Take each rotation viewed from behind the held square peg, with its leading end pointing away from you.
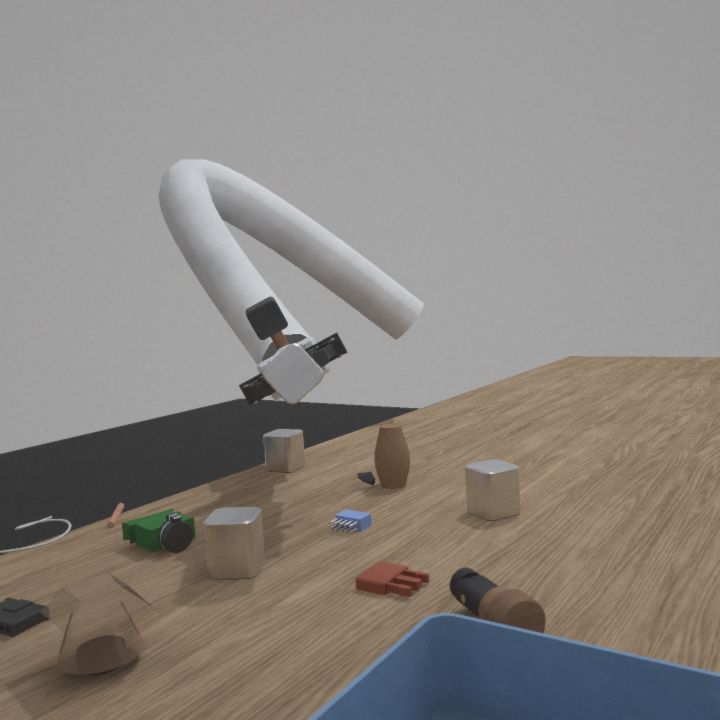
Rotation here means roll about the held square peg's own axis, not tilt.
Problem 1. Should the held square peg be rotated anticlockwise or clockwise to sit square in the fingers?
anticlockwise
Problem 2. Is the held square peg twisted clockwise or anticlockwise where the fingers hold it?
clockwise
